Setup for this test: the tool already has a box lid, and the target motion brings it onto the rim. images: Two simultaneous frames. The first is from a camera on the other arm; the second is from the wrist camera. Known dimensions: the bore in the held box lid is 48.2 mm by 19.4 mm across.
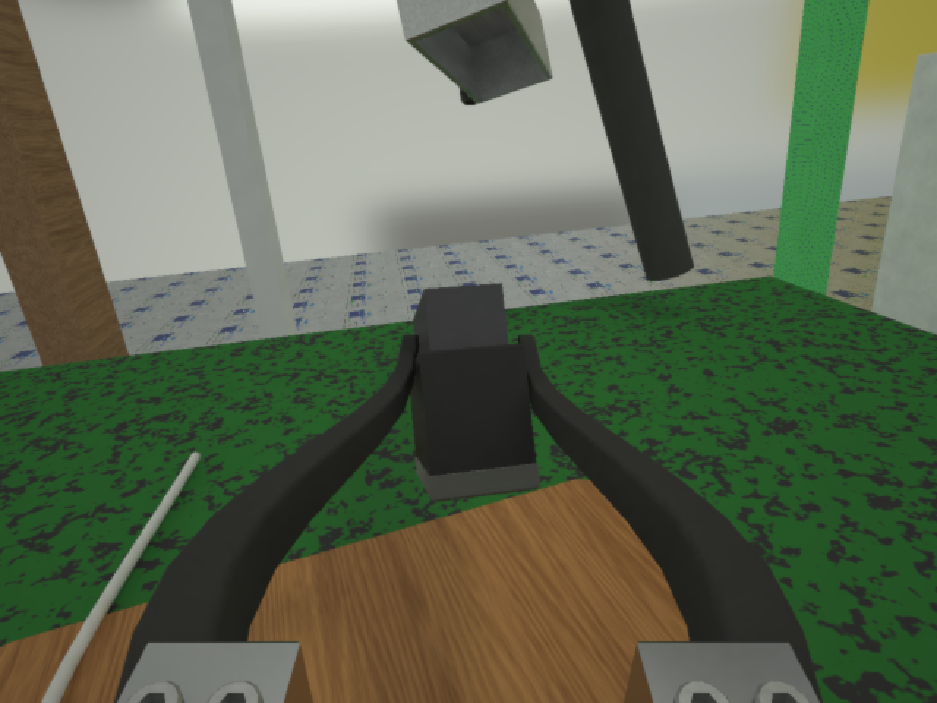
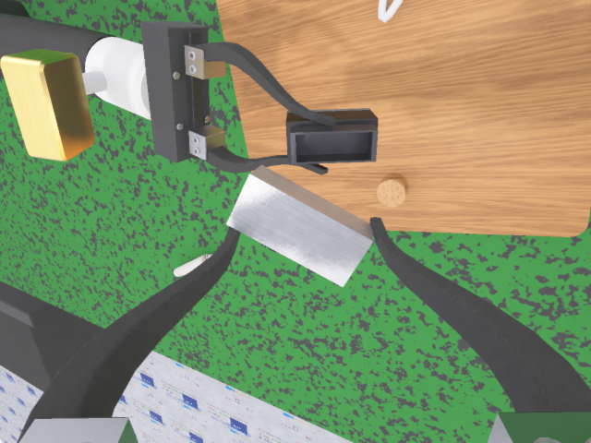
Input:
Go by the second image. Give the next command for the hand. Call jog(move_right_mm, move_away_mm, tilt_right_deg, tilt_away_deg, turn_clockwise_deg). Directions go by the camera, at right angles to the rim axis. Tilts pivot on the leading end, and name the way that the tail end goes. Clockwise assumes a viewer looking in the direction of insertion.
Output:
jog(18.2, -10.9, 7, 9, -28)

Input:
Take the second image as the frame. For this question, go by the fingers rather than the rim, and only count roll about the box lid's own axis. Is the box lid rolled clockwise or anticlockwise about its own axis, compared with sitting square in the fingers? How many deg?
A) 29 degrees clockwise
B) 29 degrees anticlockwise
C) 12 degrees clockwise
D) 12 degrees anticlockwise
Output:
A
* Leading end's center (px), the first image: (489, 62)
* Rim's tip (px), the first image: (451, 304)
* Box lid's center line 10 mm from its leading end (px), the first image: (481, 20)
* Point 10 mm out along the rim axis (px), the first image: (447, 266)
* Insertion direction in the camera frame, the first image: [0.10, 0.99, -0.08]
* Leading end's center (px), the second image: (304, 217)
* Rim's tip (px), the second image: (333, 147)
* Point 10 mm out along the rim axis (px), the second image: (335, 153)
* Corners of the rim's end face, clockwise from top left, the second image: (290, 132), (378, 129), (376, 161), (291, 164)
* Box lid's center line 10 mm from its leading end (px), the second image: (300, 225)
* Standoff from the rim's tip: 55.5 mm
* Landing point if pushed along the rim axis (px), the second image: (303, 171)
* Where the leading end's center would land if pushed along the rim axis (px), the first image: (514, 287)
